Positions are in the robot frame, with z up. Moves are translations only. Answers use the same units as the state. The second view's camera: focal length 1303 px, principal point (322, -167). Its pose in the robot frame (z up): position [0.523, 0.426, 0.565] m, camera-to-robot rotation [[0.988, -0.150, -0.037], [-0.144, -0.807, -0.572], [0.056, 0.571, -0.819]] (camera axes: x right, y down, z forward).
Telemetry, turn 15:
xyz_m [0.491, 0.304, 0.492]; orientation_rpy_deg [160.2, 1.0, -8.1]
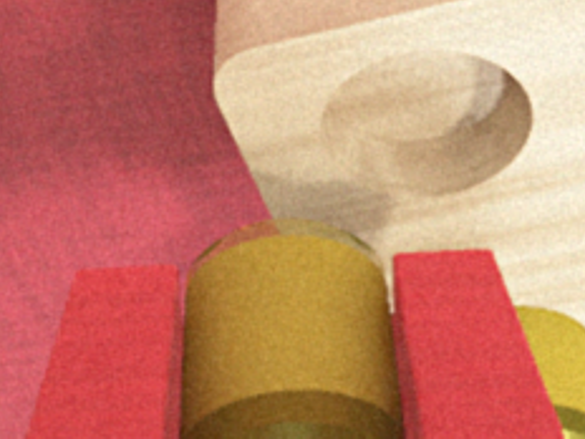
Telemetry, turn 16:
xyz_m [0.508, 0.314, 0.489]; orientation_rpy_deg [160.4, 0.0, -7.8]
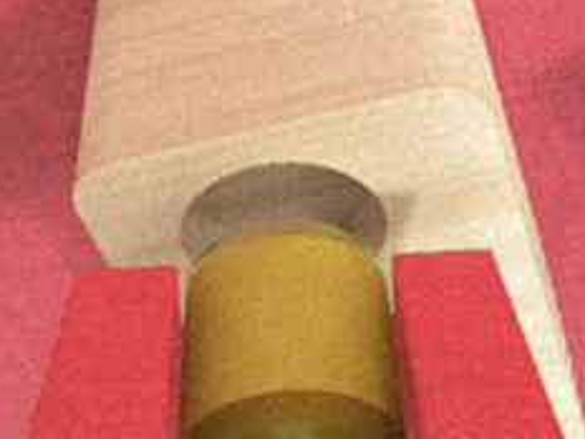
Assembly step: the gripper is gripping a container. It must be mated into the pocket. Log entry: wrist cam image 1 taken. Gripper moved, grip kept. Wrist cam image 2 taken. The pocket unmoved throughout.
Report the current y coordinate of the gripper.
0.314 m

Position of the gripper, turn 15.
[0.491, 0.304, 0.492]

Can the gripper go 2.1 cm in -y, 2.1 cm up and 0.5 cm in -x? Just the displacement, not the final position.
[-0.005, -0.021, 0.021]

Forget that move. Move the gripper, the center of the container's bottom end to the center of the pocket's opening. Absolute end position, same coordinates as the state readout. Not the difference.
[0.508, 0.314, 0.484]
